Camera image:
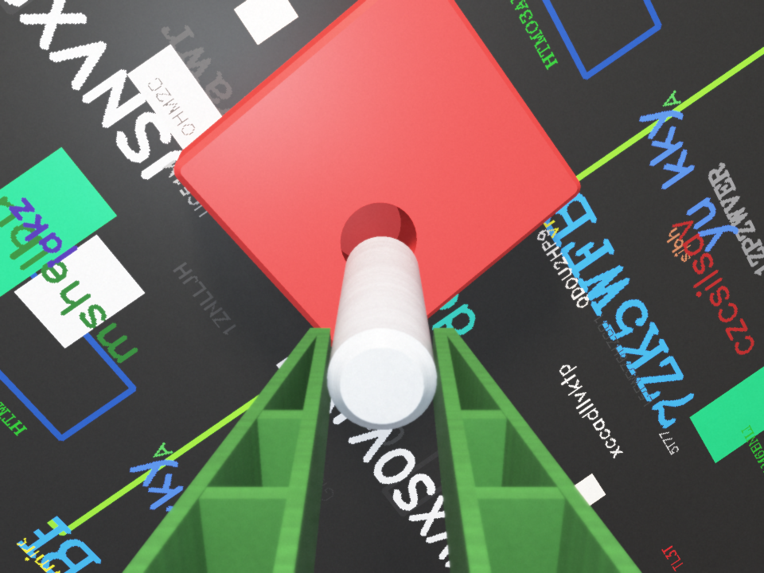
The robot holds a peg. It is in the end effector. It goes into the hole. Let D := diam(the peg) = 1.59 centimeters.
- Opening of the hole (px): (378, 240)
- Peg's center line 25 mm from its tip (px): (382, 307)
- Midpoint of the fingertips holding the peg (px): (382, 357)
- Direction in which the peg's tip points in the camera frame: [0.00, -0.29, 0.96]
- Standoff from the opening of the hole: 27.2 mm
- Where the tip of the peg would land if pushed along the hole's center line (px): (361, 241)
